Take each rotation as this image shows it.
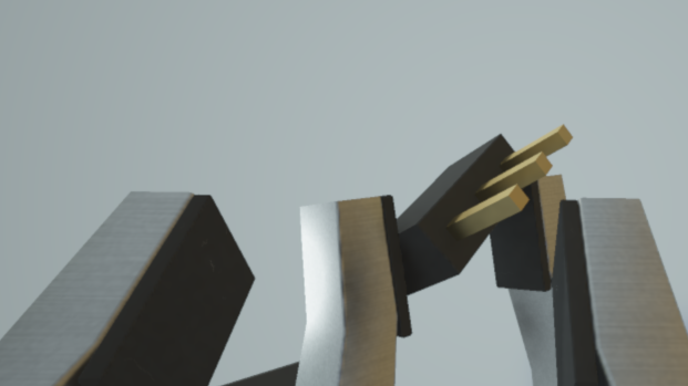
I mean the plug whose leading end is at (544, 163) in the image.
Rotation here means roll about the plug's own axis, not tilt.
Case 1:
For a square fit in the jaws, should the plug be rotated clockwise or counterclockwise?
Clockwise
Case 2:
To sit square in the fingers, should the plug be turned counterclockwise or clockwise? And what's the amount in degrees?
Clockwise, 31.4°
